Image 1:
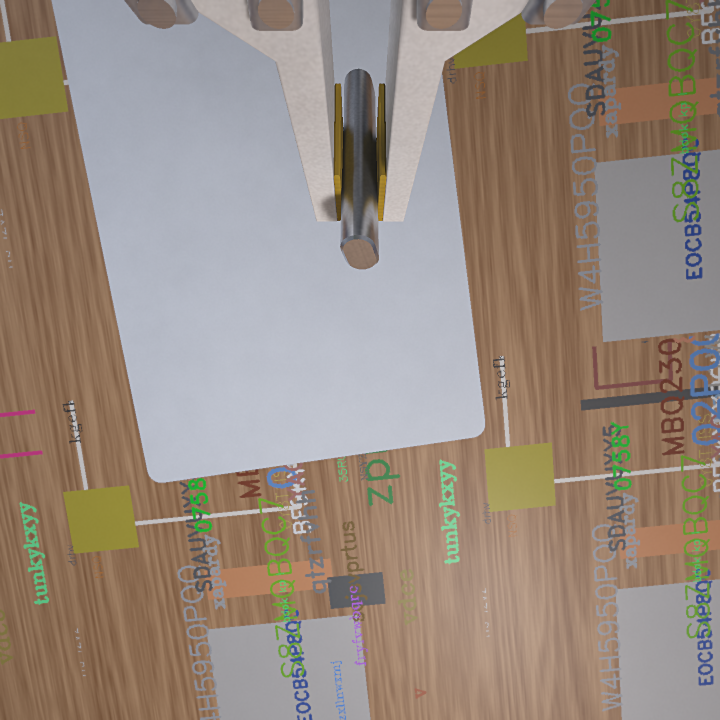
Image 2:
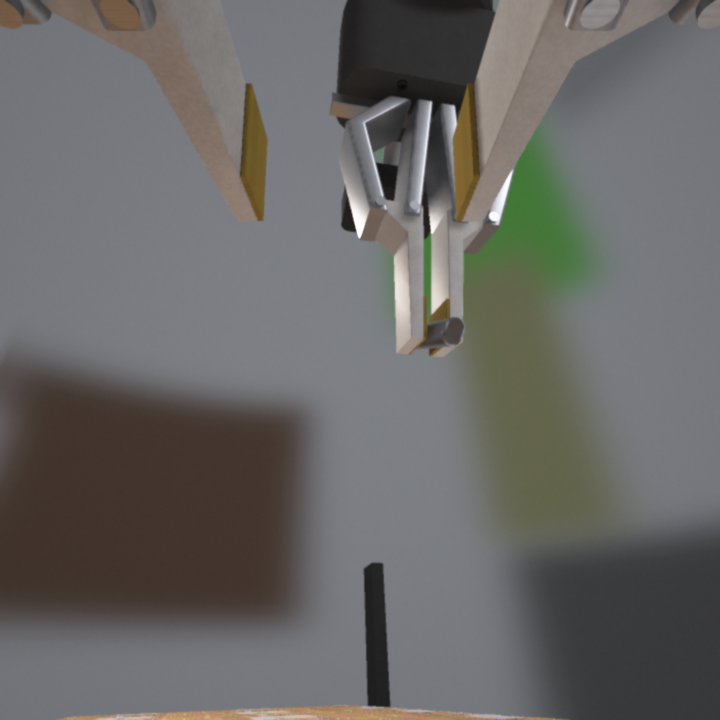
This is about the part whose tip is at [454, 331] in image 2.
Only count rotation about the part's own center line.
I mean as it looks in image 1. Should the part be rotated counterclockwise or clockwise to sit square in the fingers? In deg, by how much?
clockwise, 15 degrees
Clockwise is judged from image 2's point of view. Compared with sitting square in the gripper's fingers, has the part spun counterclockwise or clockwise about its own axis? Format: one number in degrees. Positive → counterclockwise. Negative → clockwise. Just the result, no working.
-15
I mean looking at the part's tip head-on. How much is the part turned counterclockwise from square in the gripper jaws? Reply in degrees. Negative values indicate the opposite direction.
-15
